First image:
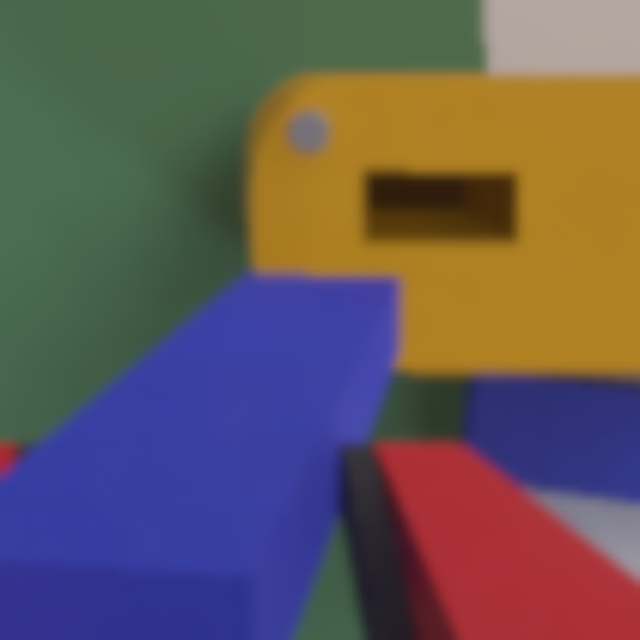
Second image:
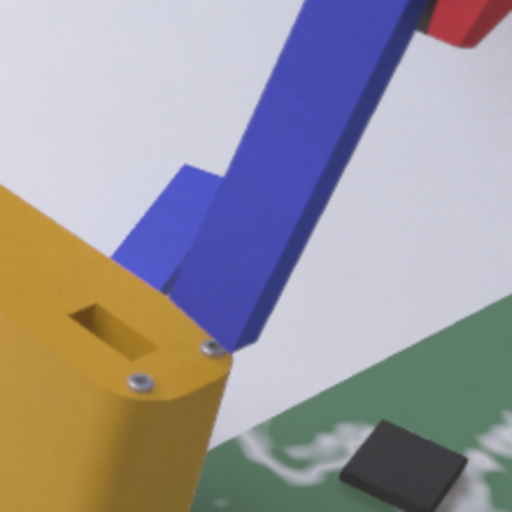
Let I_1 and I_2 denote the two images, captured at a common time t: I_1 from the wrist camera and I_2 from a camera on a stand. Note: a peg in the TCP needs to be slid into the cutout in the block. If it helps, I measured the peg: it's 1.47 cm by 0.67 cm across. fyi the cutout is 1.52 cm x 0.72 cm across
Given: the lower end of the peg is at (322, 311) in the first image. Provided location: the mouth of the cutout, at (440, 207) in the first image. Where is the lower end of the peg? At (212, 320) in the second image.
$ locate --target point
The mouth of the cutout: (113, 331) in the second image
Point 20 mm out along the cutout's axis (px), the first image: (468, 226)
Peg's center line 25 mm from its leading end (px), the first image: (290, 354)
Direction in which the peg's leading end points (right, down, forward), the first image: [0.22, 0.03, 0.98]
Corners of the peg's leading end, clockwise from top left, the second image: (168, 298), (194, 286), (257, 341), (230, 354)
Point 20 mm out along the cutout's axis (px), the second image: (137, 234)
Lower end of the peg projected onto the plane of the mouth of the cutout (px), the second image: (203, 351)
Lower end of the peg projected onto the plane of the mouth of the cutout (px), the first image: (318, 301)
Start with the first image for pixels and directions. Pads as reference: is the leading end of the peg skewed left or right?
Right
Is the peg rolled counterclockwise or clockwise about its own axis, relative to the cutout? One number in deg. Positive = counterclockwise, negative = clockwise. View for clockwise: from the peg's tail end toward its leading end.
0
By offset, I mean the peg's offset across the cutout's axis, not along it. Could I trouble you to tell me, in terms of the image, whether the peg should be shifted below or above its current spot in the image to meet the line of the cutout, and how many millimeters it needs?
Above, 9.3 mm
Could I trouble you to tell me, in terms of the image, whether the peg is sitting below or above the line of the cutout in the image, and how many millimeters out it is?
Below, 9.3 mm
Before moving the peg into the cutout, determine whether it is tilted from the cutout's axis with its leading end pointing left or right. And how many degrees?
9° right
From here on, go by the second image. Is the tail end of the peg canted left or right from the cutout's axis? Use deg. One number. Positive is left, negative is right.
-8
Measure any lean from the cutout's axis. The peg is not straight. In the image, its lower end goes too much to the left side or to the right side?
left
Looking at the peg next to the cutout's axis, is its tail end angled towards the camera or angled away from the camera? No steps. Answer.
Towards
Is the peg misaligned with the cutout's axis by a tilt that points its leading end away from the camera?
Yes
